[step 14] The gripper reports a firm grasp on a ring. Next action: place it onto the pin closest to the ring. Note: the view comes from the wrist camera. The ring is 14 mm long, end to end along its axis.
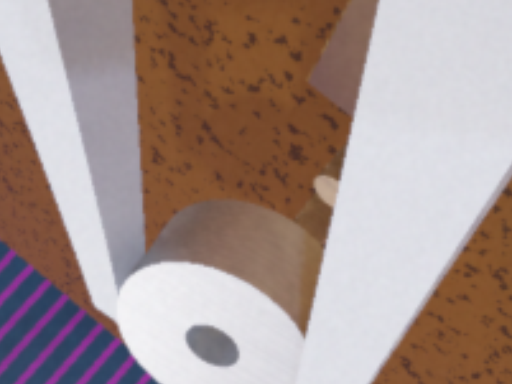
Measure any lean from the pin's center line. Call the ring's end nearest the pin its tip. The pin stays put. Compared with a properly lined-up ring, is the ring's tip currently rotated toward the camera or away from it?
The tip is rotated 19° away from the camera.
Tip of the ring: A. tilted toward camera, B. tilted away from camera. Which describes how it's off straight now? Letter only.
B
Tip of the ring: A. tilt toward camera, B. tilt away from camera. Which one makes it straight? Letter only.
A
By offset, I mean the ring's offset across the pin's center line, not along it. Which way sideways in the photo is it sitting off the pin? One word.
left
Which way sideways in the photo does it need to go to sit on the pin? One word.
right
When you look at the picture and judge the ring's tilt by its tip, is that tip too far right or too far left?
The tip is too far left.
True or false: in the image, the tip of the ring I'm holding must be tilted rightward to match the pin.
True
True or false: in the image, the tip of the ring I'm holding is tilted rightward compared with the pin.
False
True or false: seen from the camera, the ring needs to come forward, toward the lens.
True
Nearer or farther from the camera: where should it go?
nearer
